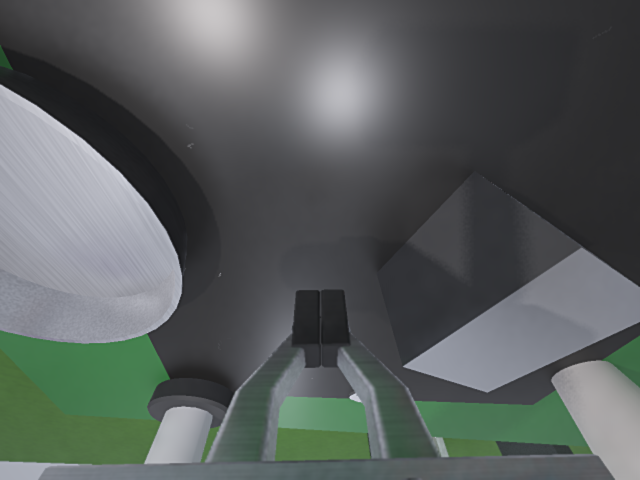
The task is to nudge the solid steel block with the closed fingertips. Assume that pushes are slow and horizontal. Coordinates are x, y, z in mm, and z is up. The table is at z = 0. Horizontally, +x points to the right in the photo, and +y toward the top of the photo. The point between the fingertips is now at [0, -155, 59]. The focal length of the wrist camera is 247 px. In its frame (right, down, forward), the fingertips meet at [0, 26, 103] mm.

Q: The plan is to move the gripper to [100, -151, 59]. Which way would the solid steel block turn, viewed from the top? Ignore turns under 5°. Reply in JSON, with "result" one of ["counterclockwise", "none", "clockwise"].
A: {"result": "clockwise"}

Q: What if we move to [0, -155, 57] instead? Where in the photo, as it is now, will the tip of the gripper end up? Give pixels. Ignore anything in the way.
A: [320, 298]

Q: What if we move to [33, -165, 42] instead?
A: [386, 286]

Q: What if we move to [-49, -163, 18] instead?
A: [234, 255]

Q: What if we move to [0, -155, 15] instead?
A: [319, 239]

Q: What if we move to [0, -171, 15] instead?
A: [319, 261]

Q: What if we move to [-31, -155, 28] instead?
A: [259, 254]

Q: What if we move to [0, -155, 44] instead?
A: [319, 275]
